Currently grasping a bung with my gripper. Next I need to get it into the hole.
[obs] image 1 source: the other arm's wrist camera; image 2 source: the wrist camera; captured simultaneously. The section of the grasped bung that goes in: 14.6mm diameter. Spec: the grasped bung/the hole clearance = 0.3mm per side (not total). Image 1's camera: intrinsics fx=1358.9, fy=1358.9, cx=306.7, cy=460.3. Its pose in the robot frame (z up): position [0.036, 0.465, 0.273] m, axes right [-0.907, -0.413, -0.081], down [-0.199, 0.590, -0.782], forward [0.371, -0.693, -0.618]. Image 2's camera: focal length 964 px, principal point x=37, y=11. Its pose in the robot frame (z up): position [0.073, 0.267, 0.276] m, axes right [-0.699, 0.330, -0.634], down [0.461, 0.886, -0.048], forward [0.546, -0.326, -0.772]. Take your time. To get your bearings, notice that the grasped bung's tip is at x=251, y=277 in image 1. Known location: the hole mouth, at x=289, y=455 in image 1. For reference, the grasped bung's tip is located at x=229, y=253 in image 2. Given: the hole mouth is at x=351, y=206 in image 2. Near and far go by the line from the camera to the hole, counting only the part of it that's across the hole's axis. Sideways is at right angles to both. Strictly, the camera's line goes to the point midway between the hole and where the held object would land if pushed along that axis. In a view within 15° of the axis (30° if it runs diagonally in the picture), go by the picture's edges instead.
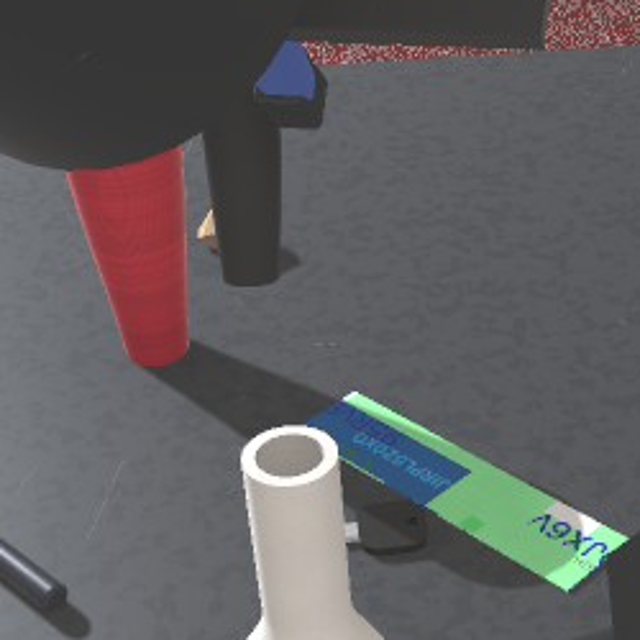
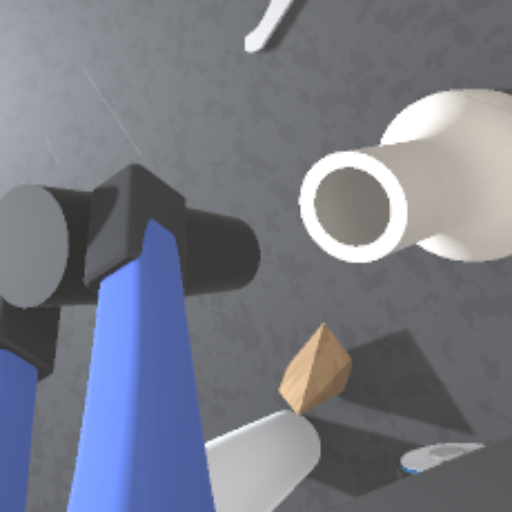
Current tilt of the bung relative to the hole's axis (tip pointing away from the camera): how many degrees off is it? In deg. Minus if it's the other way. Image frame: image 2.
-4
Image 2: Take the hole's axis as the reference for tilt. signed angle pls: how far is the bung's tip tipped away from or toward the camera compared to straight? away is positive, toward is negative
-4°
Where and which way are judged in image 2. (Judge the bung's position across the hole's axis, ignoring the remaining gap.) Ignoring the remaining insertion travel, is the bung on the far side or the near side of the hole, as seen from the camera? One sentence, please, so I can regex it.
It is on the far side.
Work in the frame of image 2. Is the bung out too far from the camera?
Yes
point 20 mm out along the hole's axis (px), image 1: x=281, y=380
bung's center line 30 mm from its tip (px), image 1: x=241, y=125
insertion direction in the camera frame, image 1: [0.08, 0.78, 0.62]
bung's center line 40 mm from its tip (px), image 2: x=52, y=246
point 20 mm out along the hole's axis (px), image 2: x=308, y=218
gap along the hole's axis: 45.2 mm
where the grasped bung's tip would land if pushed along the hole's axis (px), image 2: x=340, y=219
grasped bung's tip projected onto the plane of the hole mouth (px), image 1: x=273, y=456
